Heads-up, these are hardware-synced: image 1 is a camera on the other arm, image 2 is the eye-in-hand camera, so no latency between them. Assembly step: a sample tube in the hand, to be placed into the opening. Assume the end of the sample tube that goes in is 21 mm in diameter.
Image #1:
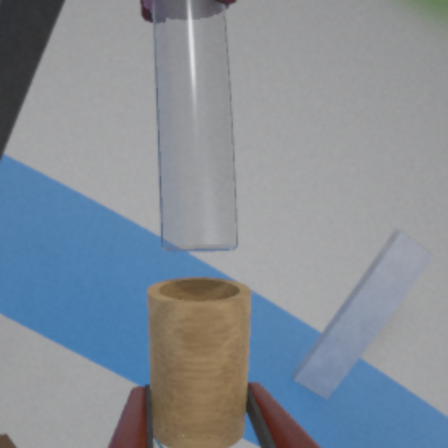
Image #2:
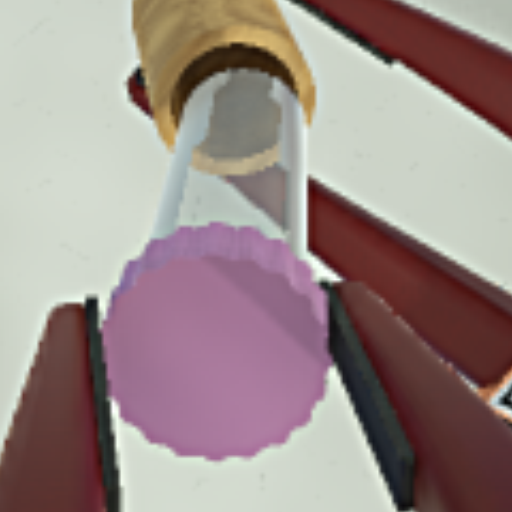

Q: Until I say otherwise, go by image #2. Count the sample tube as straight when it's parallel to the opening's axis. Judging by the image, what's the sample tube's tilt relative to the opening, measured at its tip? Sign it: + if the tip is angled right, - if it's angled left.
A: 8°

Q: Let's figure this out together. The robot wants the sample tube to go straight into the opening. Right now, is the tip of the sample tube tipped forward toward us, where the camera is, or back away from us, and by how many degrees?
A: Back away from us, 11 degrees.

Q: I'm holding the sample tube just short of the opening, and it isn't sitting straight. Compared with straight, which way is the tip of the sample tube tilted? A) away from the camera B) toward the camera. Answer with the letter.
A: A

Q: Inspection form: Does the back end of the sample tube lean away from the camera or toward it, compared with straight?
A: The back end leans 11° toward the camera.
